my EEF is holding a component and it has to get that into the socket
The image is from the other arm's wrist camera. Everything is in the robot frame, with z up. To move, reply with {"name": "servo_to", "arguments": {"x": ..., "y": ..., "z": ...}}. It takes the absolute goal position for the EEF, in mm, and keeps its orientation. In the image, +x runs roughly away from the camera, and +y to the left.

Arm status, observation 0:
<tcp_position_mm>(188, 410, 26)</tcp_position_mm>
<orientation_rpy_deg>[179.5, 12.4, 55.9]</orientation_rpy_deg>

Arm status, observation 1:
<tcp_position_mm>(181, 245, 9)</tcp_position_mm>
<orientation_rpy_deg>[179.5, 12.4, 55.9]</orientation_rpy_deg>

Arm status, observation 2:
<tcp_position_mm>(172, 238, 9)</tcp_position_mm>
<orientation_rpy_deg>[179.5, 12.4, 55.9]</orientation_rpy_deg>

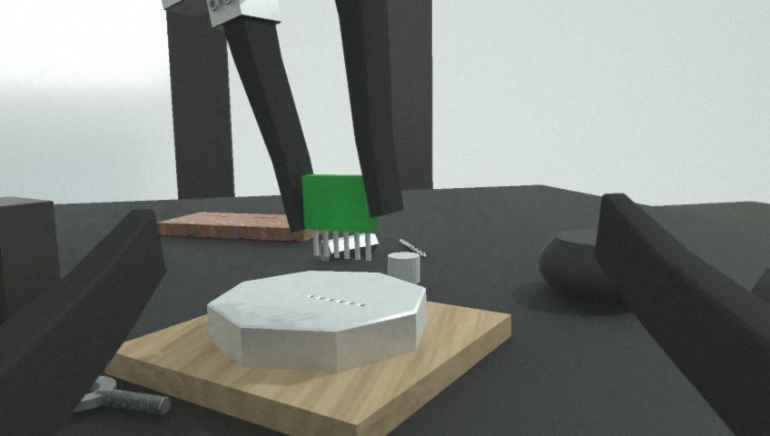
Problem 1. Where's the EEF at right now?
(172, 238, 9)

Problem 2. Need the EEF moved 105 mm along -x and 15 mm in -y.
{"name": "servo_to", "arguments": {"x": 67, "y": 223, "z": 9}}
